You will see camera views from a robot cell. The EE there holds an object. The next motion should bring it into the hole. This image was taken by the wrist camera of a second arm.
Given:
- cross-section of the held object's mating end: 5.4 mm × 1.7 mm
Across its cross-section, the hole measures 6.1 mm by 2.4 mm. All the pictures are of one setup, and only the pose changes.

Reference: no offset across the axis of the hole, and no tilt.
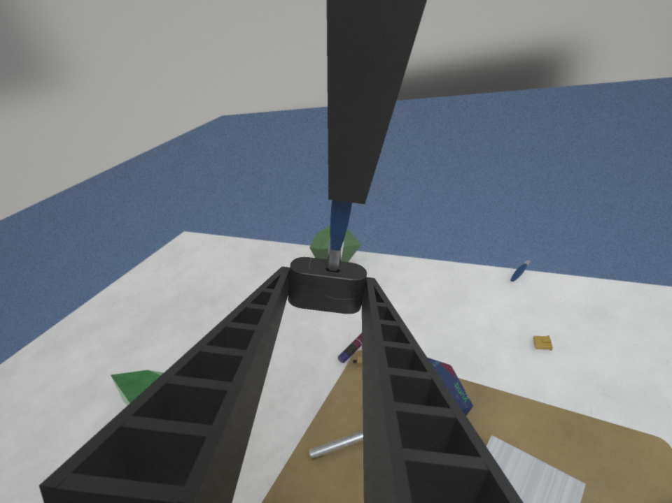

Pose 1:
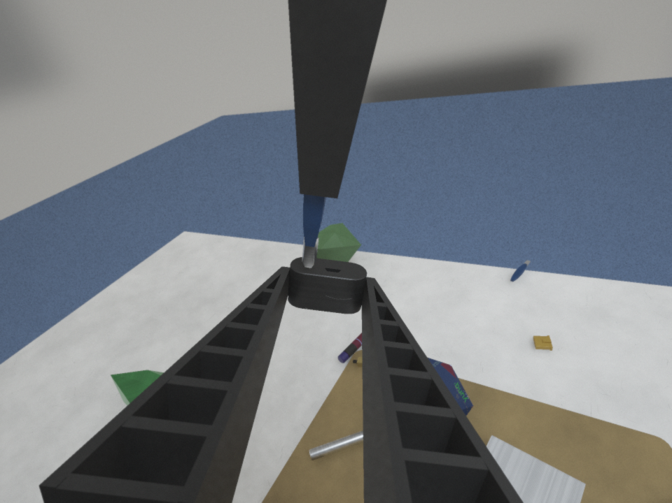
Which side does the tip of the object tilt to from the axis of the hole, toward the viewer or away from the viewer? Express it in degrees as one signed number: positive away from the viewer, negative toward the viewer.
0
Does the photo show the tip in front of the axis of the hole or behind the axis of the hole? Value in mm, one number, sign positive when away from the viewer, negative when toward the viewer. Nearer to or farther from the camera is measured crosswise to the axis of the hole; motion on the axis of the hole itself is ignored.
-3.2
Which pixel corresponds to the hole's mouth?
[332, 270]
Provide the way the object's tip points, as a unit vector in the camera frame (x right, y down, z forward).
[-0.12, 0.88, 0.45]

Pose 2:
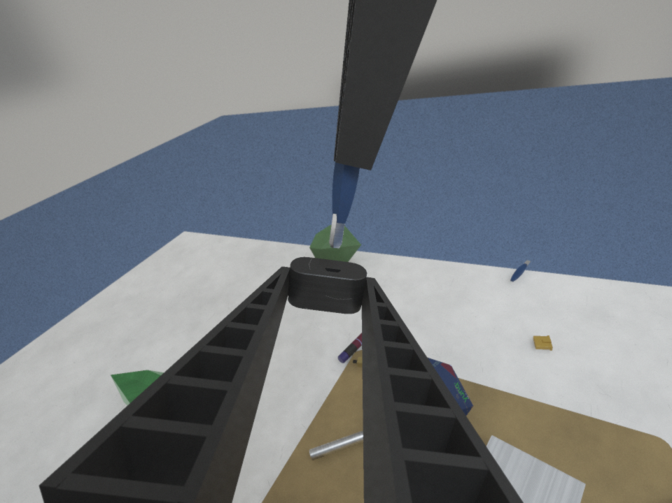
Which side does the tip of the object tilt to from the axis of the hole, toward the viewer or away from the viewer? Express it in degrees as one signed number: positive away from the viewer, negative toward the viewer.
-19
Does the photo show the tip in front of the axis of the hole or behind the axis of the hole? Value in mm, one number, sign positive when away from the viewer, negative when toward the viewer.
-2.3
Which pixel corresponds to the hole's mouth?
[332, 270]
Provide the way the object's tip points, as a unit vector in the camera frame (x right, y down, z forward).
[-0.14, 0.98, 0.13]

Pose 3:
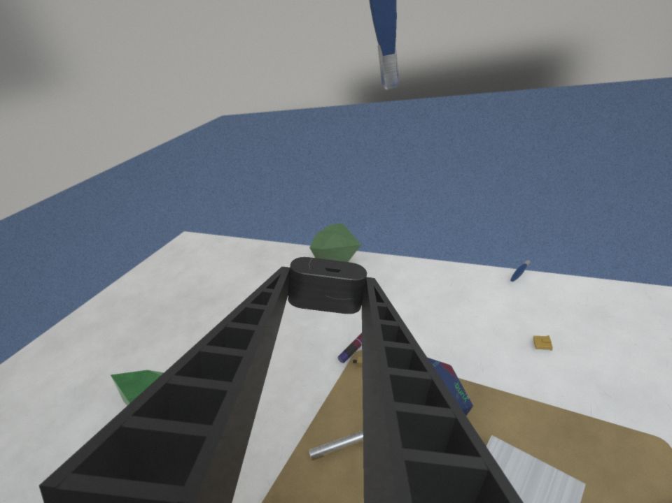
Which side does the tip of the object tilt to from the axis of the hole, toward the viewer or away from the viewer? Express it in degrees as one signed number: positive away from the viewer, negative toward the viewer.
+2
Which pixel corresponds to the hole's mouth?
[332, 270]
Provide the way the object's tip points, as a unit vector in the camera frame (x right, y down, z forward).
[0.17, 0.87, 0.45]

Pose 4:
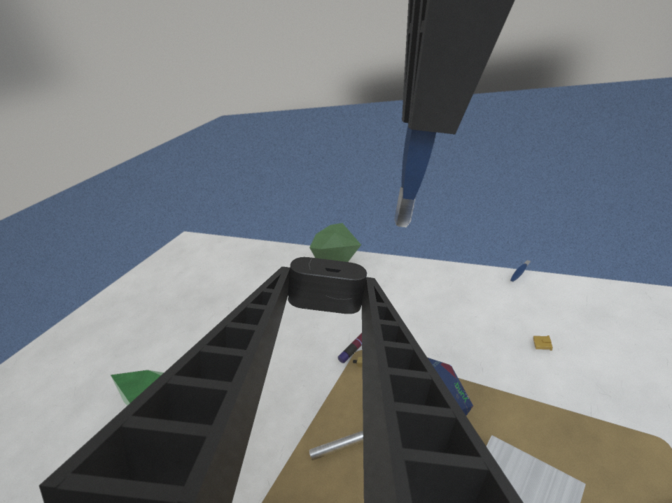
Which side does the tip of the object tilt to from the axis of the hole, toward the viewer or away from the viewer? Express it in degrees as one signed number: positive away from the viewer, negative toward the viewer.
-3
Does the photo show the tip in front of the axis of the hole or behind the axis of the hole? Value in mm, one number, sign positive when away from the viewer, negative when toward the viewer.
-14.3
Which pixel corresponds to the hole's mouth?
[332, 270]
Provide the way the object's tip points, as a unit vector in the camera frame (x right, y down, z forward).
[-0.12, 0.91, 0.40]

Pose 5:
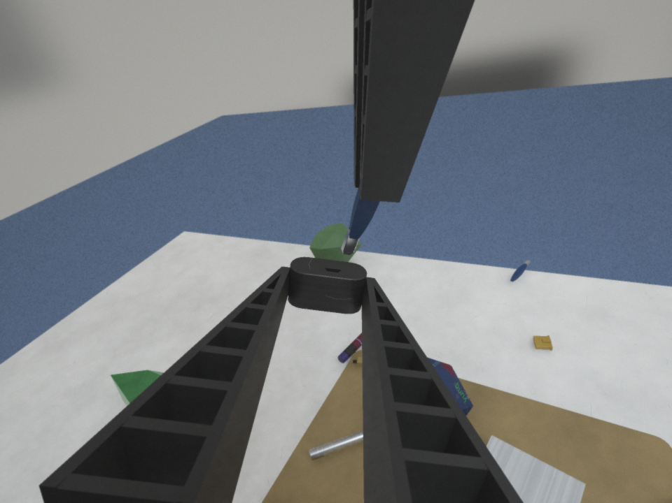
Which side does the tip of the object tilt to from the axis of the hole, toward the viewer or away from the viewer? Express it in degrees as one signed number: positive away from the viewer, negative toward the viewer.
+16
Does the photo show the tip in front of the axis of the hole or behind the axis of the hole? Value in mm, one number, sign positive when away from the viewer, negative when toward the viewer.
+3.8
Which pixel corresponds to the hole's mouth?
[332, 270]
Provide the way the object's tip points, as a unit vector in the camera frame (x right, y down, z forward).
[-0.24, 0.70, 0.68]

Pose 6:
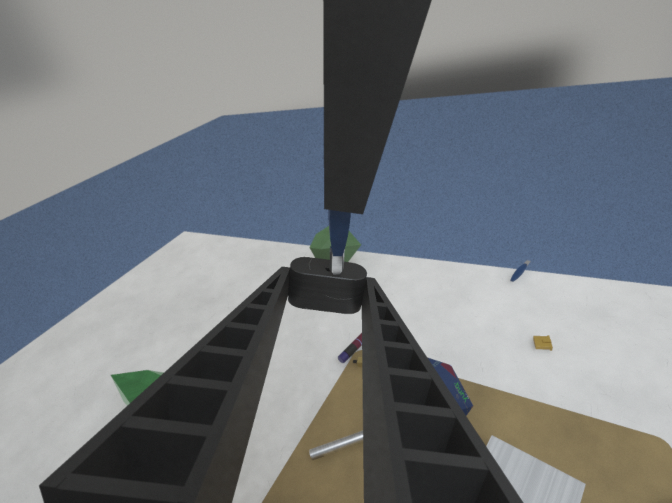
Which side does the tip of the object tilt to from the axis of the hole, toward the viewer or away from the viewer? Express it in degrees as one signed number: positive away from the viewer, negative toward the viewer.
+9
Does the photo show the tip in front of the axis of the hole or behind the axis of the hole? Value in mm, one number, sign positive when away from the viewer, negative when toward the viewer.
-2.9
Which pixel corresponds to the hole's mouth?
[332, 270]
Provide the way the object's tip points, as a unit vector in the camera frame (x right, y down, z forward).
[-0.03, 0.81, 0.59]

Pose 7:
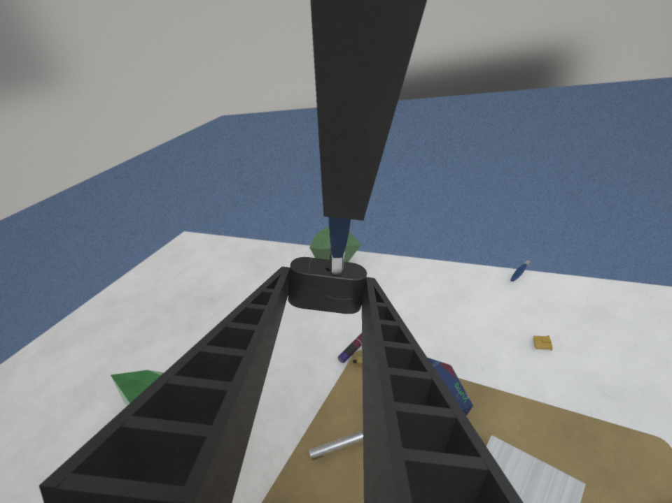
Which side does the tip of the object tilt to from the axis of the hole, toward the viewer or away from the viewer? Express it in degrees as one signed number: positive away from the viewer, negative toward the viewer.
+15
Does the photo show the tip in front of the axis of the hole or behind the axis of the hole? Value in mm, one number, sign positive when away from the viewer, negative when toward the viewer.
-2.8
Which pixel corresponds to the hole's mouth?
[332, 270]
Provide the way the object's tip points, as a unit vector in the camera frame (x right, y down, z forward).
[-0.04, 0.75, 0.66]
